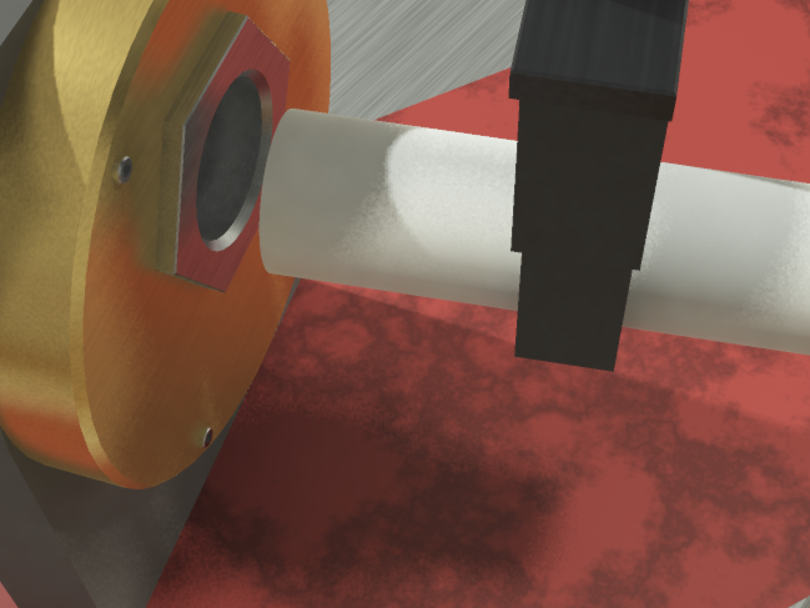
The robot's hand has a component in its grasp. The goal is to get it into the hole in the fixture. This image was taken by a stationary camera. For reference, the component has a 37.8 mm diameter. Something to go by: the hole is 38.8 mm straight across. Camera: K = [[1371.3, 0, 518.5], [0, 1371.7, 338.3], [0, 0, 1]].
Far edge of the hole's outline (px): (263, 168)
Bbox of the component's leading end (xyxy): [259, 109, 304, 273]

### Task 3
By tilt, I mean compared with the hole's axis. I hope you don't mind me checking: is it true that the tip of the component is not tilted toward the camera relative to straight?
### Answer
No

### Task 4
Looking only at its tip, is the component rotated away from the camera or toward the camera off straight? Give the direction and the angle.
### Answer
Toward the camera, 5°
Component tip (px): (282, 191)
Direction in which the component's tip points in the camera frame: [-0.99, -0.15, 0.05]

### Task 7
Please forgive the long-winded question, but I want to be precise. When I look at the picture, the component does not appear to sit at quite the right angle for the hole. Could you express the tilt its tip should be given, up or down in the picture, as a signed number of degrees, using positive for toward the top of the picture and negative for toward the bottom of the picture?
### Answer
+6°

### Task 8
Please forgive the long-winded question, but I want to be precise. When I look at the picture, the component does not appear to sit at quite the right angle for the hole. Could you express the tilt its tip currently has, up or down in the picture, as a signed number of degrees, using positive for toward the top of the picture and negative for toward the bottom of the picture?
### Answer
-6°

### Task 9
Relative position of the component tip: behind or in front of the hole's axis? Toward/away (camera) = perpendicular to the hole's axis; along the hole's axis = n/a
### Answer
In front
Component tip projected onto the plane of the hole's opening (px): (228, 178)
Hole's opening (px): (236, 161)
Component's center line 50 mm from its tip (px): (499, 223)
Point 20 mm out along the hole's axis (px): (318, 181)

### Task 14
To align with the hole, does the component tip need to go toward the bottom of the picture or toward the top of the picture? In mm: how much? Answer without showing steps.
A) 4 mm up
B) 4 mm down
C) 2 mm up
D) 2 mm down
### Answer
A
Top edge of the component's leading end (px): (294, 109)
